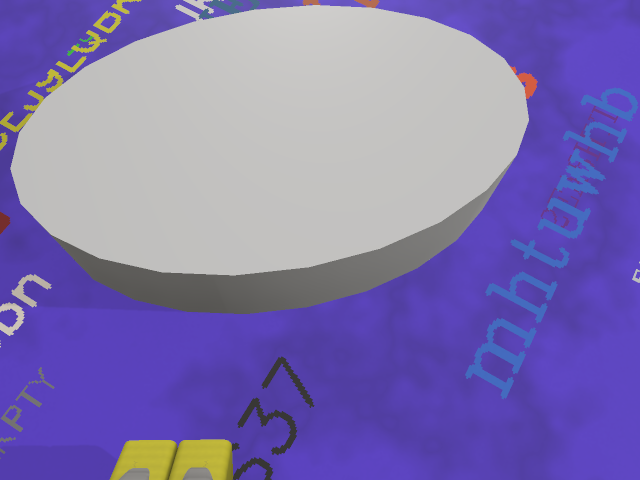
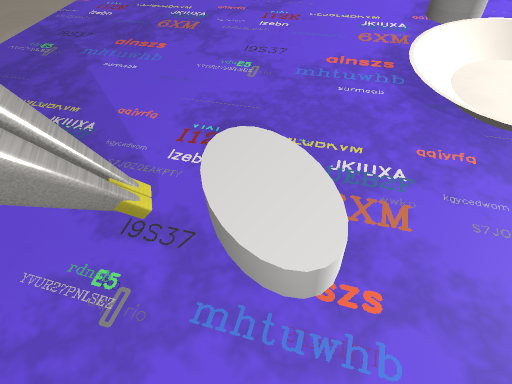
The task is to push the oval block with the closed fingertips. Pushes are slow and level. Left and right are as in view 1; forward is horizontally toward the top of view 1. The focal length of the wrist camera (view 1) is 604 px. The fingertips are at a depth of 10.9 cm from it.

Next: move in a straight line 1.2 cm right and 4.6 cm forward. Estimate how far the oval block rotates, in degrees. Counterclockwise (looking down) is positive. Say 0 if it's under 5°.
0

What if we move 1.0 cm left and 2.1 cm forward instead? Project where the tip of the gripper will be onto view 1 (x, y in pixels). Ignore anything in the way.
(138, 342)

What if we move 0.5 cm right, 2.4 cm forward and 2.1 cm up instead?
(202, 297)

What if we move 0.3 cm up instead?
(176, 458)
